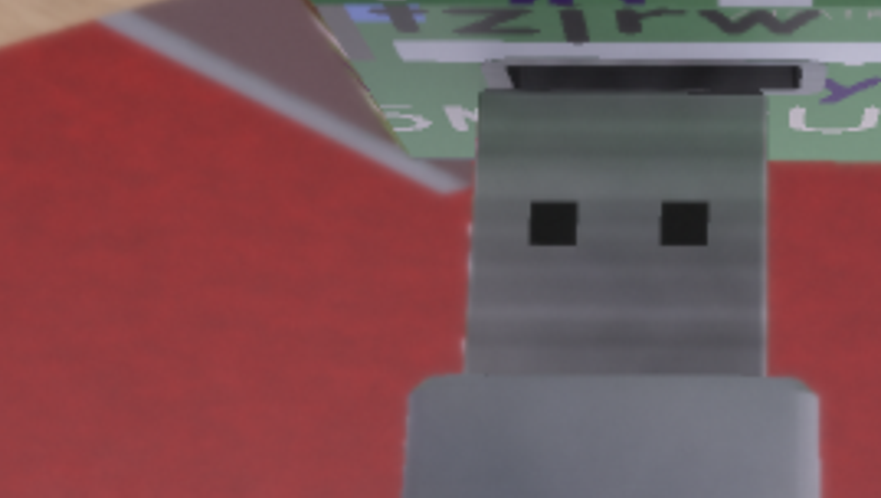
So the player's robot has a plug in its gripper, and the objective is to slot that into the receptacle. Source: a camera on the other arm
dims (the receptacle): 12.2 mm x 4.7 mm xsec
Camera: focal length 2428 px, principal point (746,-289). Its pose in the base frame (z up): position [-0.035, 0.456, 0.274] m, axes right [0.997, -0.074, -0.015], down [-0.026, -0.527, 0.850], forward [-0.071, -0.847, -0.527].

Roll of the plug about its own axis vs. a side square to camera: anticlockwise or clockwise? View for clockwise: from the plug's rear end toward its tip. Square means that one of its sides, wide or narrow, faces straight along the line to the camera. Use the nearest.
anticlockwise
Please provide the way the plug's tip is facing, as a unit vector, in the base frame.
[-0.01, 0.08, -1.00]
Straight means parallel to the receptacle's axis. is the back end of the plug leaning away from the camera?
no
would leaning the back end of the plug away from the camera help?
yes
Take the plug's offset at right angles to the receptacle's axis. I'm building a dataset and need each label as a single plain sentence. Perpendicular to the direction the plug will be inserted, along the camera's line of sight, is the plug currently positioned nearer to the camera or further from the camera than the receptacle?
It is positioned further from the camera.
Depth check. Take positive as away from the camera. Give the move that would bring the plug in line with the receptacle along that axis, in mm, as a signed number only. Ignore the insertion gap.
-1.4
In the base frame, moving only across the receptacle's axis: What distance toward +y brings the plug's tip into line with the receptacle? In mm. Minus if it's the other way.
1.2
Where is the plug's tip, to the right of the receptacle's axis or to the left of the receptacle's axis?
left
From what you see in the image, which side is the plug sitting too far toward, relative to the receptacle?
The left
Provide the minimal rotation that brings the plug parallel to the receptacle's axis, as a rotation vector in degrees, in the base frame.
[6, 0, 0]
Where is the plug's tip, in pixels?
(624,105)
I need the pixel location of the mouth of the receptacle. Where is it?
(655,76)
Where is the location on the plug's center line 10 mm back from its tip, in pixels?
(617,343)
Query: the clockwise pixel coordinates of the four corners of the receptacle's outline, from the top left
(504,63), (803,64), (800,89), (513,88)
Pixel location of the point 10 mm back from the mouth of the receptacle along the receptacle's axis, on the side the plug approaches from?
(651,321)
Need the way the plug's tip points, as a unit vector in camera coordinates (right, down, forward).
[0.00, -0.89, 0.46]
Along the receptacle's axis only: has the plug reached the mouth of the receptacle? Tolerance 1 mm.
yes
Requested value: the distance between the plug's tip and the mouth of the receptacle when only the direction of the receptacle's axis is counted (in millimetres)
0.9 mm
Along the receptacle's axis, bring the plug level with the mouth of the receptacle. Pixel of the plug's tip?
(624,83)
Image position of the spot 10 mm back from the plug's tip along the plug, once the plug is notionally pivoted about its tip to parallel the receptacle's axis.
(619,348)
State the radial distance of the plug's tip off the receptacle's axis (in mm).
1.9 mm
